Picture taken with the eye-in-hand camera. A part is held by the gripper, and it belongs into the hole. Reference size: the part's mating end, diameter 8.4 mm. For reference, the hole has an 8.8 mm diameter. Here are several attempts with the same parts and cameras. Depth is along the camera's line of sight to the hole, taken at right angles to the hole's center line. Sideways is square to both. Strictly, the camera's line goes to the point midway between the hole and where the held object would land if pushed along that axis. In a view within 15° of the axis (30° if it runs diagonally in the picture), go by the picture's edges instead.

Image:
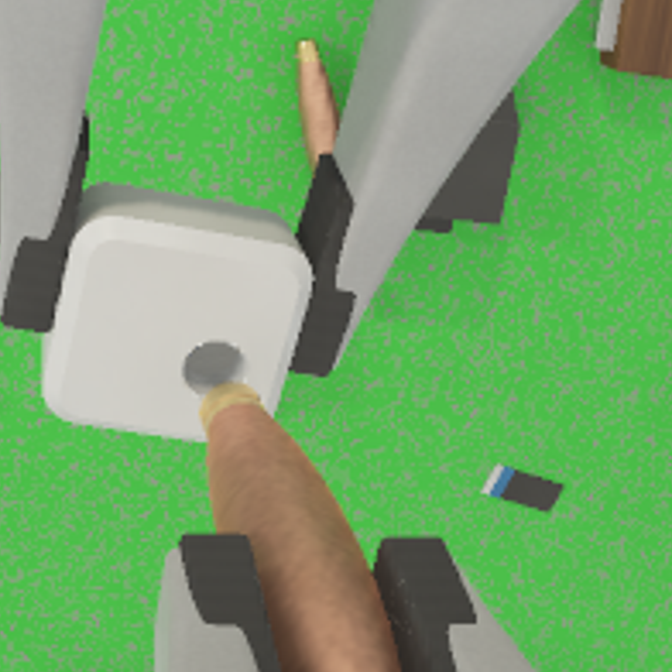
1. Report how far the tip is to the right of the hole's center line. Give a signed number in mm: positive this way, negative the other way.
0.5
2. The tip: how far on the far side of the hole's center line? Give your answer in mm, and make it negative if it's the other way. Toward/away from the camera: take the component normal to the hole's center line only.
1.3
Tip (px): [227, 403]
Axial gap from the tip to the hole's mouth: 7.0 mm

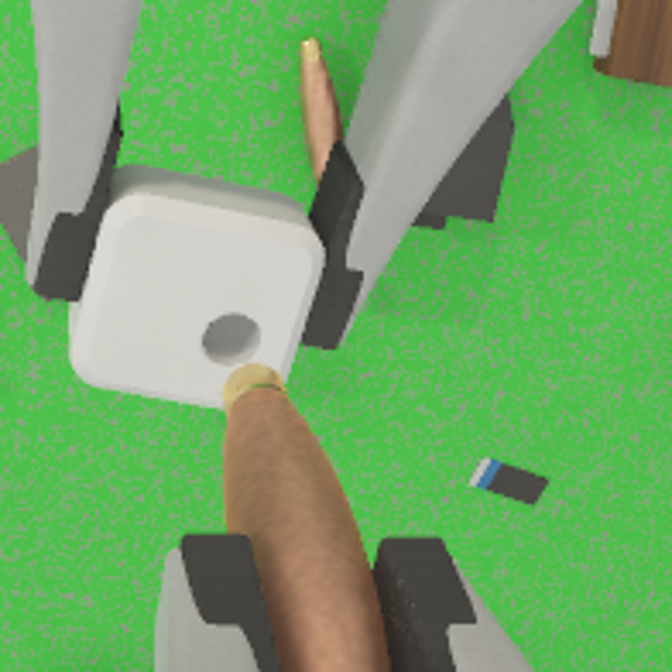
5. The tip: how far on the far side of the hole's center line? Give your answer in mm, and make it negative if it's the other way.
-3.6
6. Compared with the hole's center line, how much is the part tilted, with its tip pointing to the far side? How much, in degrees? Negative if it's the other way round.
-4
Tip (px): [251, 384]
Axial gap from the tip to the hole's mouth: 19.6 mm

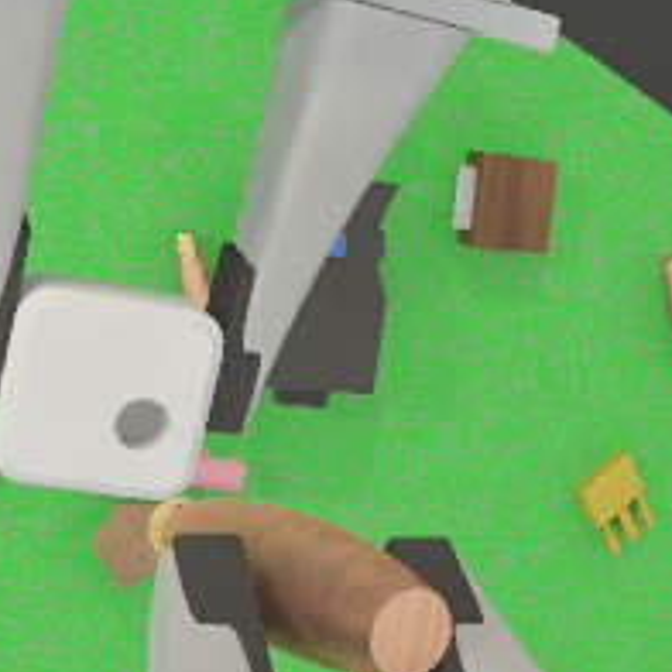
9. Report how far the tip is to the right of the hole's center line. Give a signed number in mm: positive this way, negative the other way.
-1.0
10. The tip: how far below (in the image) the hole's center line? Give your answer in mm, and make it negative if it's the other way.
5.5
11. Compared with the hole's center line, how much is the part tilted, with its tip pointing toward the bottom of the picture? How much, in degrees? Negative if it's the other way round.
13
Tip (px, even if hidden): [173, 525]
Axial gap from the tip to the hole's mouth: 27.5 mm

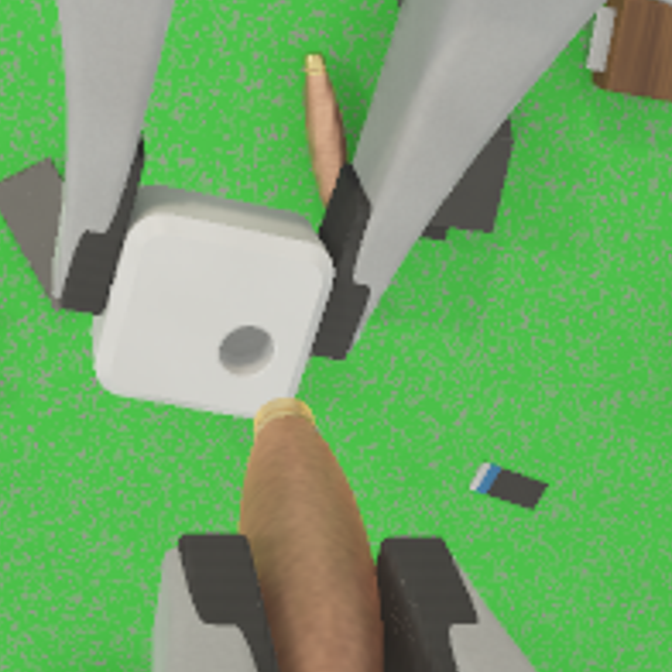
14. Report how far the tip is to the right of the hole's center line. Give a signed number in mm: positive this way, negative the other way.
1.8
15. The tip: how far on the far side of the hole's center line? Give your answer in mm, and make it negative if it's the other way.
-4.1
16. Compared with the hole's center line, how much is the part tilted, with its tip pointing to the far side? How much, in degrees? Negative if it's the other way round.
6
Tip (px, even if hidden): [282, 419]
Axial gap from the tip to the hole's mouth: 28.5 mm

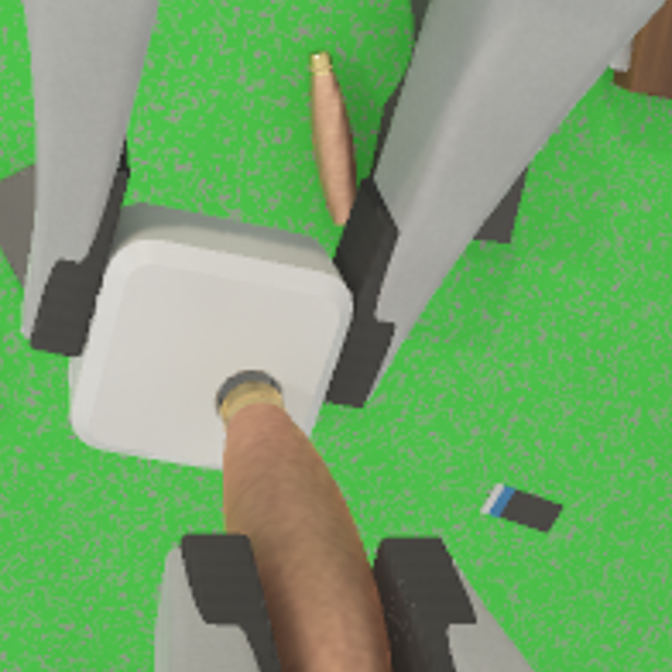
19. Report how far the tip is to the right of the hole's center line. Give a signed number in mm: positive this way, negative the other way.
0.0
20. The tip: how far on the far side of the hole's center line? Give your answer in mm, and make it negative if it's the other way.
0.0
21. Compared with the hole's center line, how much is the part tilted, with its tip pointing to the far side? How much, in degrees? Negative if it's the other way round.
0
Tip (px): [250, 402]
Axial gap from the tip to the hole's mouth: 0.5 mm

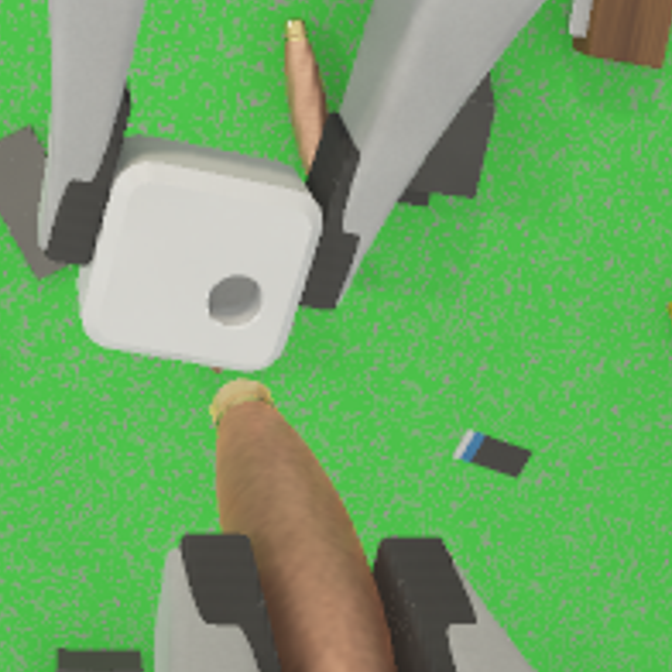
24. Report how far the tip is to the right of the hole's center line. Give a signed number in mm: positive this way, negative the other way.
-4.2
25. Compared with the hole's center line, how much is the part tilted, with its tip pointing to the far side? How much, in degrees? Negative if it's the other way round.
0
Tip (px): [239, 400]
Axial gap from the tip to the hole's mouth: 30.0 mm

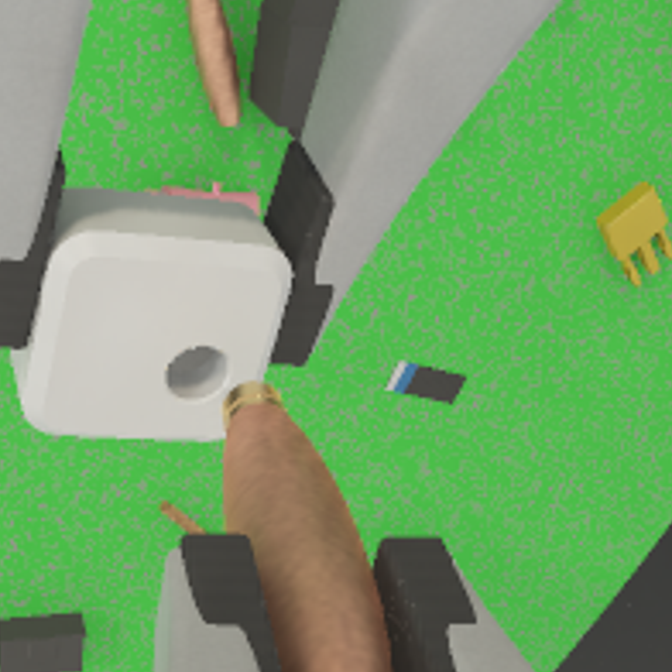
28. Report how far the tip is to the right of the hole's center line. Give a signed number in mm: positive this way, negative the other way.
4.8
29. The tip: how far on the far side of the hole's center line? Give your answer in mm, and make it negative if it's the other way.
3.8
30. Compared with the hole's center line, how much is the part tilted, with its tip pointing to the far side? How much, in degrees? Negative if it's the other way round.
9
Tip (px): [250, 402]
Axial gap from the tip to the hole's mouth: 5.7 mm

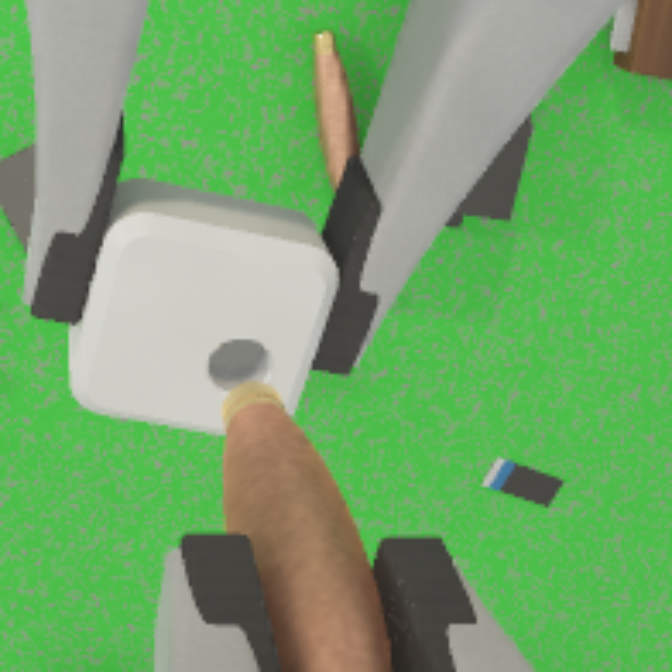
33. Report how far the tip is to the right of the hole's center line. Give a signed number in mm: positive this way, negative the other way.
0.1
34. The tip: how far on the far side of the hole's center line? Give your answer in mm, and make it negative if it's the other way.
0.0
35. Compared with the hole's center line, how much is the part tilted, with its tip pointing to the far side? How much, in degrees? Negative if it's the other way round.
1
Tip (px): [250, 402]
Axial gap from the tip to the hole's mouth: 9.7 mm
